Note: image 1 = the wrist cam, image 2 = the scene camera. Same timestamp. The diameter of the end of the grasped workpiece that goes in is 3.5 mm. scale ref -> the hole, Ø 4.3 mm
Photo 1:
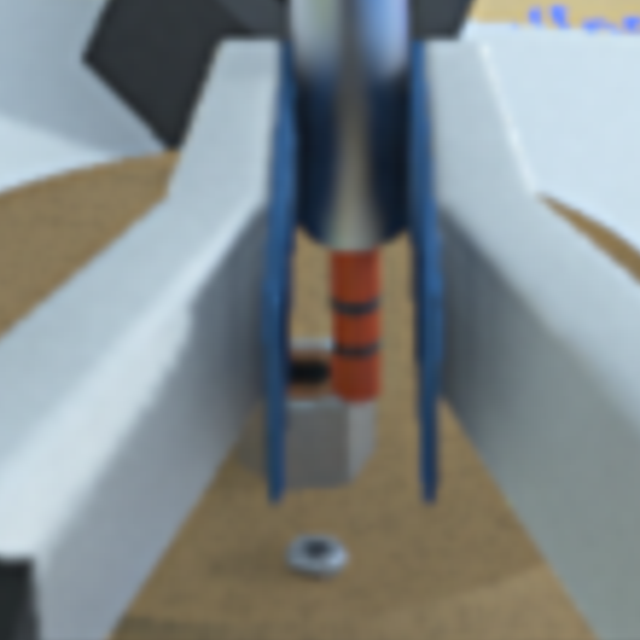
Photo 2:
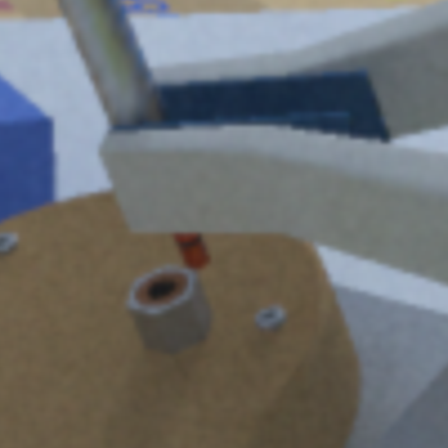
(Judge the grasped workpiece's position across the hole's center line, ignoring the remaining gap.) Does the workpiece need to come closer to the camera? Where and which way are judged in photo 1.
No.
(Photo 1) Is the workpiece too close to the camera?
Yes.
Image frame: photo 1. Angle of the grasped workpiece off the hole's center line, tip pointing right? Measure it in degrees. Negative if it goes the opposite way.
1
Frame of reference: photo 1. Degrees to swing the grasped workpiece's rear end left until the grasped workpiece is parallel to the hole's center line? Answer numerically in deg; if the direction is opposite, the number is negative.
-1
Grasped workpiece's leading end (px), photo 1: (356, 395)
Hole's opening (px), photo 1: (304, 372)
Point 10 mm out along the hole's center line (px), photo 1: (303, 254)
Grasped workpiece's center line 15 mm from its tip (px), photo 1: (353, 210)
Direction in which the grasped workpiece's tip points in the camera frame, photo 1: [0.02, 0.95, 0.30]
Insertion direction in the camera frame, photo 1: [0.00, 0.95, 0.30]
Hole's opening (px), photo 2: (161, 289)
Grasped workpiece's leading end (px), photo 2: (199, 264)
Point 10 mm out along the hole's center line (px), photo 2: (137, 231)
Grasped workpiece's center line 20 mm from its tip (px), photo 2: (150, 147)
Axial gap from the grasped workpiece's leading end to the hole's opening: 0.9 mm
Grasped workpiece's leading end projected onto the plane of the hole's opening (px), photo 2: (201, 269)
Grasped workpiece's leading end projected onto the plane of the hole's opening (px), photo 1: (356, 406)
